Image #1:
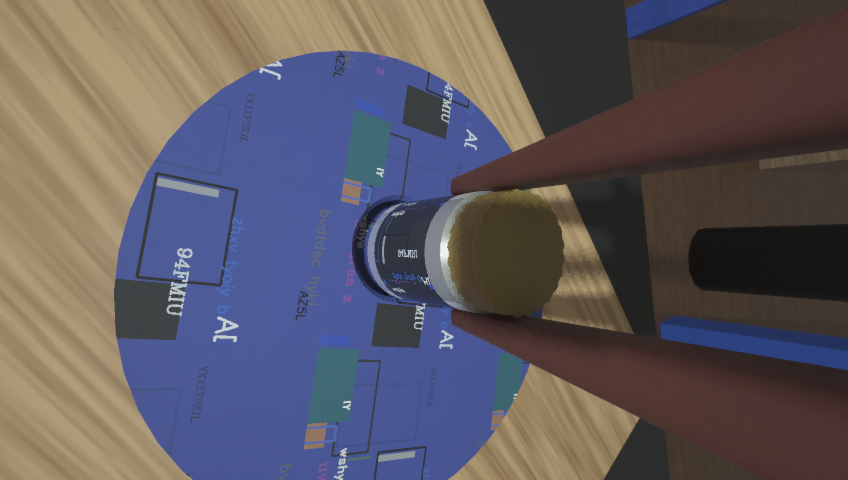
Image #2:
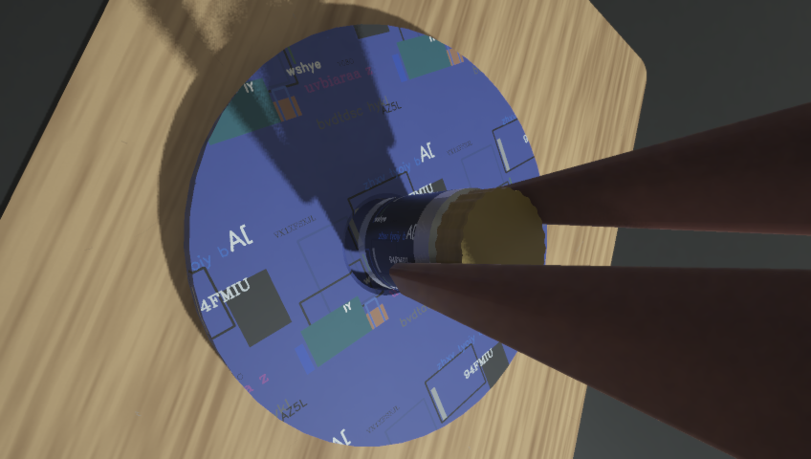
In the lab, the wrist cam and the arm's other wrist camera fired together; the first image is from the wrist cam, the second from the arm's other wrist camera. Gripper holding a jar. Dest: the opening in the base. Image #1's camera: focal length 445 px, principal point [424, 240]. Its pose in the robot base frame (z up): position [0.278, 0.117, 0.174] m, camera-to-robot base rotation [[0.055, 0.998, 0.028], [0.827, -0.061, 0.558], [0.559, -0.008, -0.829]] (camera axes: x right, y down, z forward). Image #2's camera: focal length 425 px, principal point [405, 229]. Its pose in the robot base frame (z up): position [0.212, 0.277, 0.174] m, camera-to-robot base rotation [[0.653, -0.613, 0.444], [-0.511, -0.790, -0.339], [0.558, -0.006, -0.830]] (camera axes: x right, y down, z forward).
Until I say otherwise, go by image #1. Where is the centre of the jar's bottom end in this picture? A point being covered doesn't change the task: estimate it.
[408, 250]

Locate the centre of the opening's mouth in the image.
[401, 248]

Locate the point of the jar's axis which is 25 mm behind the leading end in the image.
[445, 251]

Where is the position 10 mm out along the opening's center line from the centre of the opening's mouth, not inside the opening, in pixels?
[414, 248]

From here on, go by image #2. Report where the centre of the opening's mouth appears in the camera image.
[388, 244]

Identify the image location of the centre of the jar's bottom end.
[396, 242]

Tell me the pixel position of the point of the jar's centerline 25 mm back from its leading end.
[431, 244]

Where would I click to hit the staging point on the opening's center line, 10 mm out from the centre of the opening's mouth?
[401, 244]

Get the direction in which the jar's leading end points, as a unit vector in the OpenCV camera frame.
[-0.56, 0.00, 0.83]

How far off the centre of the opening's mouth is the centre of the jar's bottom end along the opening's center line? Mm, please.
5 mm

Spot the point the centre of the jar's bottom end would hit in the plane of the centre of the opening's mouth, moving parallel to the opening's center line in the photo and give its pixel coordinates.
[390, 242]

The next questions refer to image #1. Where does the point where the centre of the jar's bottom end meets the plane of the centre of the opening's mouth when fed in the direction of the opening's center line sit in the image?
[401, 250]

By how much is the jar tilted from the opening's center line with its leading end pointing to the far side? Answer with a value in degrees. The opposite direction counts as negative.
0

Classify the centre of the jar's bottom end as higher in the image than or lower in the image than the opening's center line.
Lower

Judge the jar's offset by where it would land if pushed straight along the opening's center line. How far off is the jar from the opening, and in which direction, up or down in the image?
1 mm down
